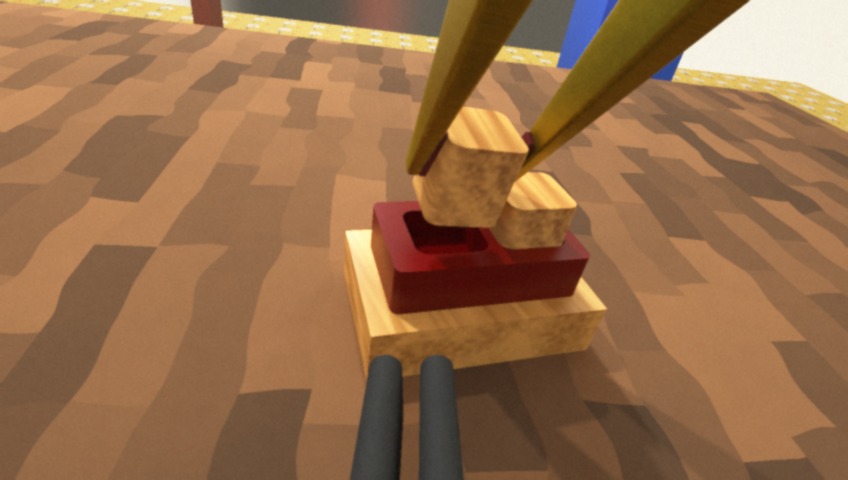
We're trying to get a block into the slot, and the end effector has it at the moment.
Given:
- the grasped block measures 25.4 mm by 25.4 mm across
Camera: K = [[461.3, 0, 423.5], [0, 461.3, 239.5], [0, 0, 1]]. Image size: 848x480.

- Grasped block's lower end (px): [453, 202]
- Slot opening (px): [444, 230]
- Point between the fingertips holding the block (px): [461, 173]
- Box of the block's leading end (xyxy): [410, 177, 499, 228]
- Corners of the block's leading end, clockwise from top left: [410, 177], [476, 182], [499, 228], [426, 225]
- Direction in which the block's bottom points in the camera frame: [-0.24, 0.73, 0.64]
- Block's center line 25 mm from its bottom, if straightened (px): [467, 132]
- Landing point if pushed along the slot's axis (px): [447, 231]
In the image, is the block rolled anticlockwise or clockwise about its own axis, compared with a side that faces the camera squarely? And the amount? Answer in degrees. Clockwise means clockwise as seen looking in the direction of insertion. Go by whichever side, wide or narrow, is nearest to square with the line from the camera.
Anticlockwise, 27°
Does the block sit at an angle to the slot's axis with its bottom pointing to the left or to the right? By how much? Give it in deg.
Left, 7°
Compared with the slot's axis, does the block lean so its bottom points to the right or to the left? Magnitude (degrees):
Left, 7°
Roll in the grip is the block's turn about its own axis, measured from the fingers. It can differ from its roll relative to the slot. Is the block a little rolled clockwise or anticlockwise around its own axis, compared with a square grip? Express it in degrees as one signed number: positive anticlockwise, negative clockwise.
0
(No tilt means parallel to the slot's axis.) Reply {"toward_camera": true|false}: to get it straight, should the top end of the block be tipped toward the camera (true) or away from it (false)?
{"toward_camera": false}
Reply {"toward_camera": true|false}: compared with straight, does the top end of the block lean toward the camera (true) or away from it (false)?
{"toward_camera": true}
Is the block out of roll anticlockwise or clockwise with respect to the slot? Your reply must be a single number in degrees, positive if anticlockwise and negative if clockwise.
-2
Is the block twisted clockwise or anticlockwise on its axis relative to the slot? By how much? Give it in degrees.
Clockwise, 2°
